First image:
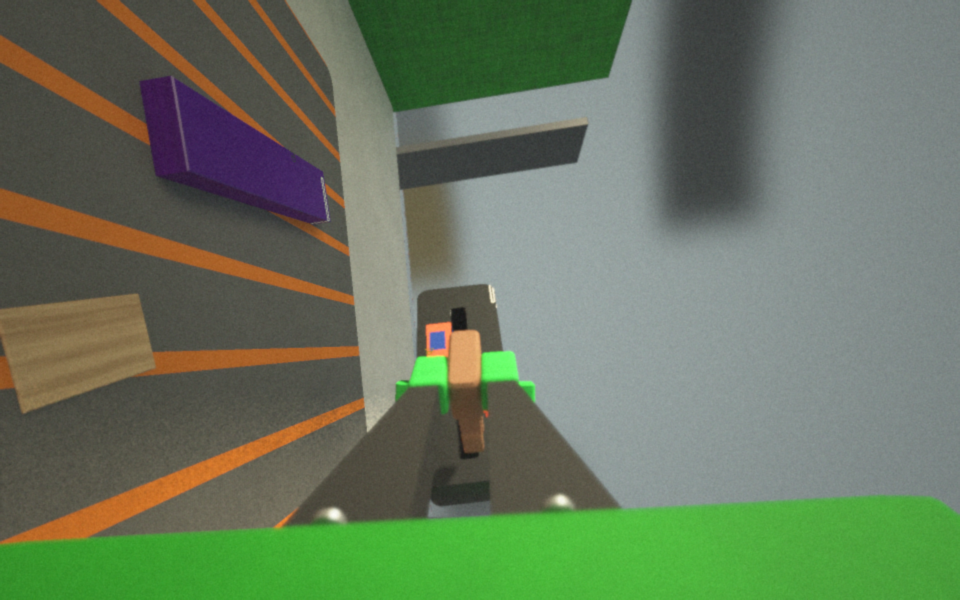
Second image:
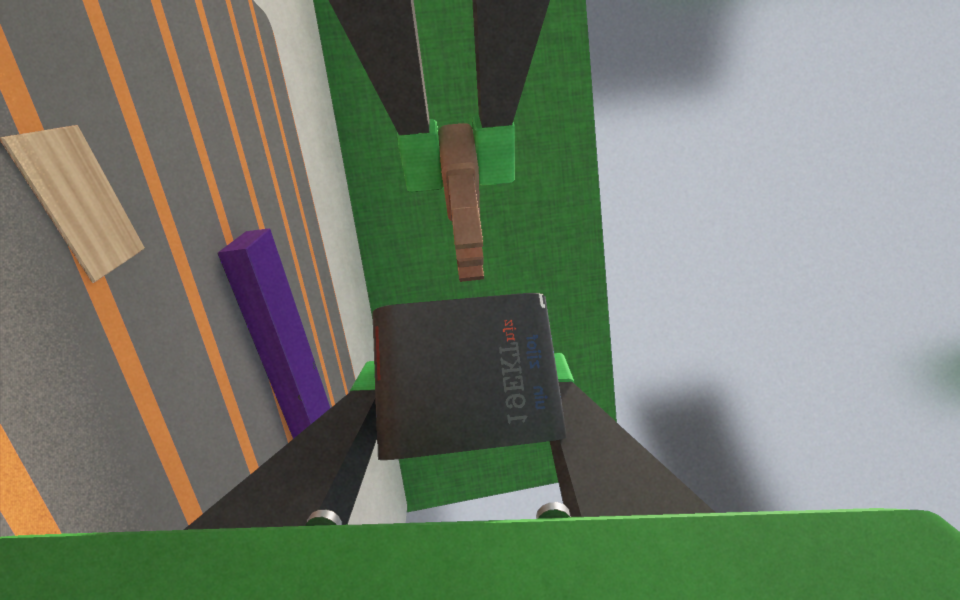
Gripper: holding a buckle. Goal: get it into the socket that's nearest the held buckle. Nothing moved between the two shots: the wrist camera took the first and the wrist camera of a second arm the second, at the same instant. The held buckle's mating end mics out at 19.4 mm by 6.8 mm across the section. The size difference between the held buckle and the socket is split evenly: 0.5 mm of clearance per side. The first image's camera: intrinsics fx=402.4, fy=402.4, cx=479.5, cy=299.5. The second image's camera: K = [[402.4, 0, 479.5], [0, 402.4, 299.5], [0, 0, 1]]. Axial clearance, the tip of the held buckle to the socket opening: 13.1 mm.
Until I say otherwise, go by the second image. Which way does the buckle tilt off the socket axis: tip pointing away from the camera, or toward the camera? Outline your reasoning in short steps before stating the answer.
Tip at (470, 263)
30 mm back along its center line: (460, 177)
If it were straight, that would be at (459, 162)
The difference has a component of 13.1 px away from the camera
At about 2.02 px/mm, that's 13.1 / 2.02 = 6.5 mm
Its back end leans asin(6.5 / 30) = 13° that way, so its tip points toward the camera
Answer: Toward
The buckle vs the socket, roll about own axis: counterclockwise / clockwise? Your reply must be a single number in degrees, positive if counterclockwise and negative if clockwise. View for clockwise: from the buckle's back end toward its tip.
-3
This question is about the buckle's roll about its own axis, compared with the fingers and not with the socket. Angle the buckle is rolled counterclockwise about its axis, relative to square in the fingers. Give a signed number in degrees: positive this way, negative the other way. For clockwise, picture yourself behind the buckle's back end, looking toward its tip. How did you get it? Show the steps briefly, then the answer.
Across its tip, its midline runs from (457, 264) to (483, 262)
Square in the fingers, that would run from (457, 264) to (483, 262)
So it's rolled about 0°
Answer: 0
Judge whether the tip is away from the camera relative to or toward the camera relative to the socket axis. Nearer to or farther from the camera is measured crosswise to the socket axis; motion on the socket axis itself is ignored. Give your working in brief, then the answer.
The second image: tip at (470, 263), socket at (462, 317)
The first image: tip at (474, 430), socket at (467, 432)
Let g be the gap along the axis, d the offset away from the second image's camera, and s the offset to the right in the second image
s ≈ 3.6 mm
In the second image it looks 13.7 mm out along the axis: 0.97 g - 0.22 d = 13.7
In the first image it looks 0.2 mm out along the axis: 0.36 g + 0.91 d - 0.19 s = 0.2
Solving: g = 13.2 mm, d = -4.2 mm
Answer: Toward
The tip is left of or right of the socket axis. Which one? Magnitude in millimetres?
3.6 mm right
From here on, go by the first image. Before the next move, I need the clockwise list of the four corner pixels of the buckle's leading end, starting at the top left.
(465, 410), (482, 409), (484, 451), (464, 452)
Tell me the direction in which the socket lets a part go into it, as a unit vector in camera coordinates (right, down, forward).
[0.06, 0.63, 0.78]
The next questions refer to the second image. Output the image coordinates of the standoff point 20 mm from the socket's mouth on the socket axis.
(455, 246)
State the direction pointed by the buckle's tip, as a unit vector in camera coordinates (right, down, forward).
[0.11, 0.88, -0.46]
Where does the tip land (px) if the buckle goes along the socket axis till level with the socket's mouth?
(475, 312)
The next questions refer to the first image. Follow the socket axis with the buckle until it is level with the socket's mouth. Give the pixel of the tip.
(476, 442)
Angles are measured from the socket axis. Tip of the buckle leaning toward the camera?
Yes
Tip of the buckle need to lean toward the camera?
No
